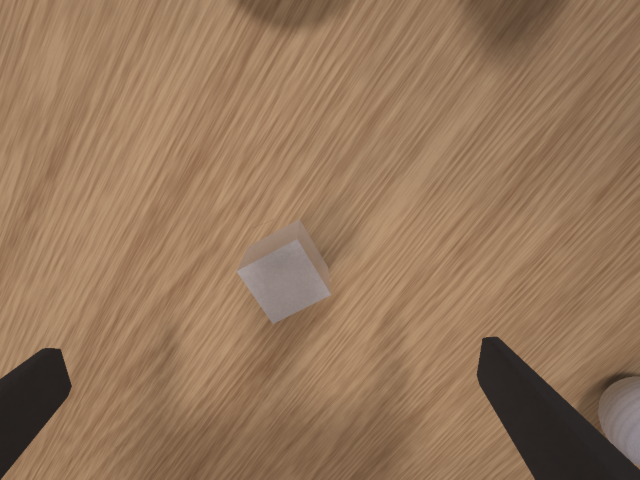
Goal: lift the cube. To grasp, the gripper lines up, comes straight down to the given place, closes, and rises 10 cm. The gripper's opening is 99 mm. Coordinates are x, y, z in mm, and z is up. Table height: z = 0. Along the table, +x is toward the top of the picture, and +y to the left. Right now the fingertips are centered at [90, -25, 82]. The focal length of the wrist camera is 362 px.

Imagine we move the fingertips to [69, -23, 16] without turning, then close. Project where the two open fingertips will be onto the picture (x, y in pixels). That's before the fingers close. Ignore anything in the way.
[170, 305] and [400, 299]

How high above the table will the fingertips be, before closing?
16 mm

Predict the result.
A finger catches its edge, and pushes it aside.
